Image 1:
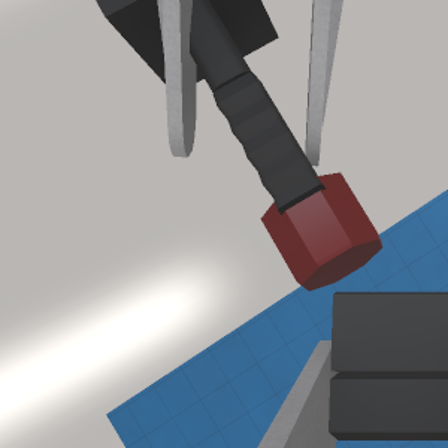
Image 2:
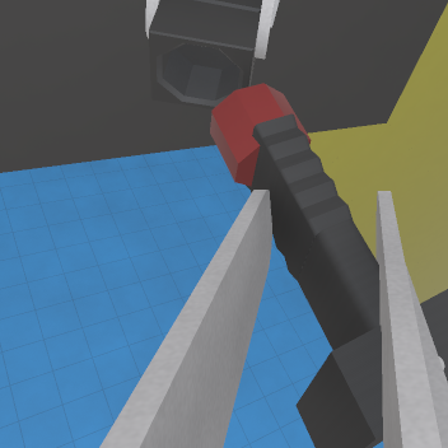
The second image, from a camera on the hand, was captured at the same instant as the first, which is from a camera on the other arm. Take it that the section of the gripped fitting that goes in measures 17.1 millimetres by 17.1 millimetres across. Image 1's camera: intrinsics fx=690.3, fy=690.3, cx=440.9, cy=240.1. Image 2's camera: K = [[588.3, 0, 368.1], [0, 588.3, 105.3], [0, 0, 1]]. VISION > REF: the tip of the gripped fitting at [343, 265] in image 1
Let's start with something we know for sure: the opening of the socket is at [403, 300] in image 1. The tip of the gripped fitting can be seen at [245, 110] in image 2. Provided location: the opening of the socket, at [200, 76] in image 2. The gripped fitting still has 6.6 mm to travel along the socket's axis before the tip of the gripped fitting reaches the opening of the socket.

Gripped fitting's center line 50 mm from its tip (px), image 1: [221, 60]
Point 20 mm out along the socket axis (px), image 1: [405, 194]
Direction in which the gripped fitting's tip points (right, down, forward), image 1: [0.52, 0.82, -0.21]
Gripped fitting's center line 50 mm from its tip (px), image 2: [353, 305]
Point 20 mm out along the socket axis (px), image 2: [181, 144]
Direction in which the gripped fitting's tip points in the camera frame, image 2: [-0.50, -0.74, 0.45]
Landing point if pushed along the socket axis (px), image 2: [249, 89]
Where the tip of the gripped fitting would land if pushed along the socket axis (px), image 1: [342, 301]

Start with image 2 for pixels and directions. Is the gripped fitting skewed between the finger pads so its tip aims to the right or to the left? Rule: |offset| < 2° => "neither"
Left

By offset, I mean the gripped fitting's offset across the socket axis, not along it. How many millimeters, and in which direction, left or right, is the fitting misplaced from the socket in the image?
11.5 mm, right

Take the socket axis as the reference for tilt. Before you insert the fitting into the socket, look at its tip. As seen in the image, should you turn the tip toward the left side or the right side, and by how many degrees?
The right side, 32 degrees

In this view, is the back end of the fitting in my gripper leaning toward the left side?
No
